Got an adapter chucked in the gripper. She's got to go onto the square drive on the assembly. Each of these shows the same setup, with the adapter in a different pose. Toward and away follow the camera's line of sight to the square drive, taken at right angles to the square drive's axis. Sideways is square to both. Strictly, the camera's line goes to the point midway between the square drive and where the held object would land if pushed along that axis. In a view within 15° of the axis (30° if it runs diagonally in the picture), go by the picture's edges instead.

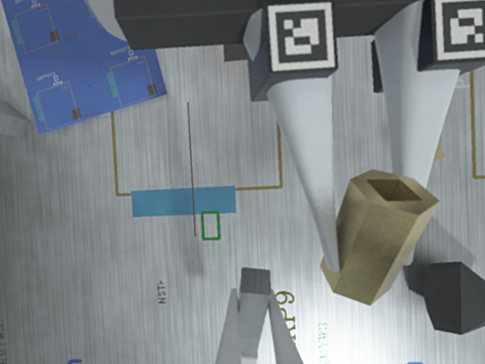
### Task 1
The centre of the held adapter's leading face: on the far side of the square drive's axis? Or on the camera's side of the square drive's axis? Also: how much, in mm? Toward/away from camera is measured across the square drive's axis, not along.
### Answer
Far side, 15 mm

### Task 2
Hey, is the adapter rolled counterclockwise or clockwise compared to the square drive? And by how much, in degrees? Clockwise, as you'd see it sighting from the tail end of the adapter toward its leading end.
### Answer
Counterclockwise, 12°

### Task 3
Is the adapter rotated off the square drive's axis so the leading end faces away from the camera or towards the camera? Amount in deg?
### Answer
Towards, 6°
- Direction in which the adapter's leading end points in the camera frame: [-0.04, 0.82, 0.57]

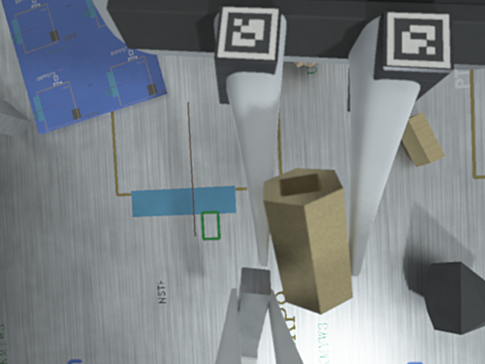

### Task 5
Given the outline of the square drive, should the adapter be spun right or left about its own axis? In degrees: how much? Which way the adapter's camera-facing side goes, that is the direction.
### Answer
Right, 1°

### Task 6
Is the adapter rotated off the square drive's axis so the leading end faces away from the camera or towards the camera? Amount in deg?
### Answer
Towards, 8°
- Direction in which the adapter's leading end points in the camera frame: [0.26, 0.87, 0.42]

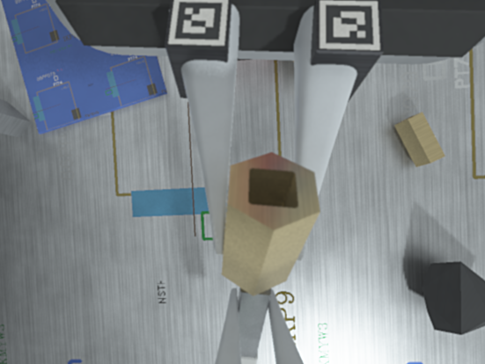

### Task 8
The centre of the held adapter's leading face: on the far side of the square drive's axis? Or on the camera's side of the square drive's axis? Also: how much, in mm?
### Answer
Camera's side, 2 mm

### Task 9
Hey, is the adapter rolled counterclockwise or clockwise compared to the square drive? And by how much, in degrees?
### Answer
Counterclockwise, 1°

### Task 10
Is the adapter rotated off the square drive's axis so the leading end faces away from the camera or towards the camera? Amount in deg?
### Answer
Away, 11°
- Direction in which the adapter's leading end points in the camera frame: [-0.01, 0.62, 0.78]

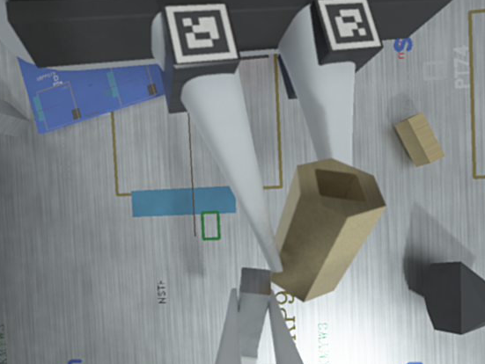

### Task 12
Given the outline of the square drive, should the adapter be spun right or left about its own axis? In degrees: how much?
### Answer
Right, 1°

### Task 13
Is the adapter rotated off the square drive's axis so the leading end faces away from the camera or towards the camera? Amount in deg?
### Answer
0°
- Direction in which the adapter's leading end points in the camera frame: [-0.07, 0.74, 0.67]

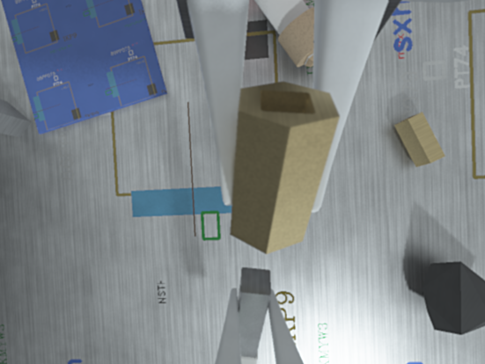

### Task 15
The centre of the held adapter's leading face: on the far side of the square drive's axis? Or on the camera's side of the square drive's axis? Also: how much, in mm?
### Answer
0 mm

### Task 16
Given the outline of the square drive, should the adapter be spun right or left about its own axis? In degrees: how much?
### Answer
0°

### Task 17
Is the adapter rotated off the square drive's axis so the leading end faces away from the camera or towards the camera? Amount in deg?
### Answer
0°
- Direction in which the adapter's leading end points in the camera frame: [-0.01, 0.76, 0.65]

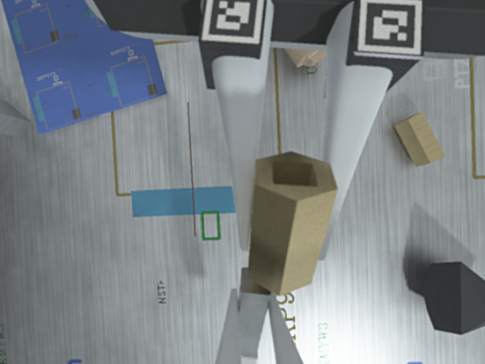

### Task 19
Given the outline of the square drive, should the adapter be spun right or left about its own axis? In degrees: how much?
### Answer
Right, 1°

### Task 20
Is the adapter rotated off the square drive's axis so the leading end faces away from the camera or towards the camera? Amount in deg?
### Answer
Towards, 2°
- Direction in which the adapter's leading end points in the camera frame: [0.02, 0.79, 0.61]

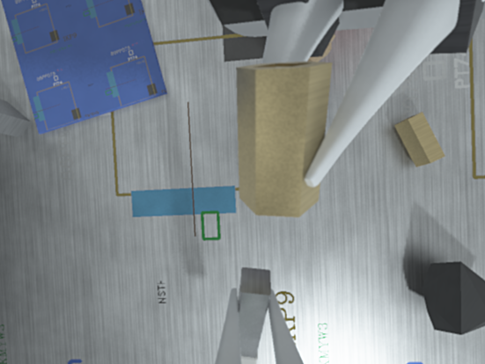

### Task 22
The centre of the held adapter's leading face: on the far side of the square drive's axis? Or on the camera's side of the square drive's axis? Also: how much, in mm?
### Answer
Far side, 6 mm

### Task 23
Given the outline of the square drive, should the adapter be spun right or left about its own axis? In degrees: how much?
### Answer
Right, 35°

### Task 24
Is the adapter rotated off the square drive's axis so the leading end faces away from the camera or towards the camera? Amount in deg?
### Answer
Towards, 13°
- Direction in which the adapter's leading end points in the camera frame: [0.06, 0.90, 0.43]

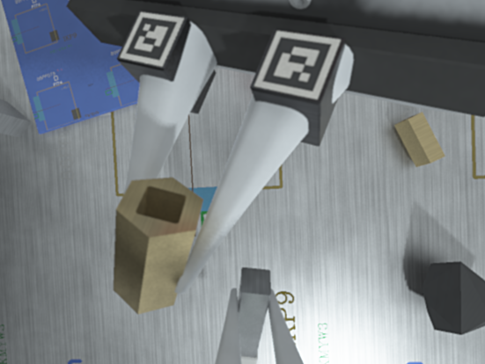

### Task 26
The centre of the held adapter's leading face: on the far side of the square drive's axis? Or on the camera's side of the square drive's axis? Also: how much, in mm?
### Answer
Camera's side, 2 mm

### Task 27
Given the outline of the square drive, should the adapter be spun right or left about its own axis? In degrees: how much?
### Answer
Right, 1°

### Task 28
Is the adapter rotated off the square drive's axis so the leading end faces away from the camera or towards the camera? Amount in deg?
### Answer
Away, 2°
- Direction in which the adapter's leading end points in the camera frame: [-0.23, 0.73, 0.65]
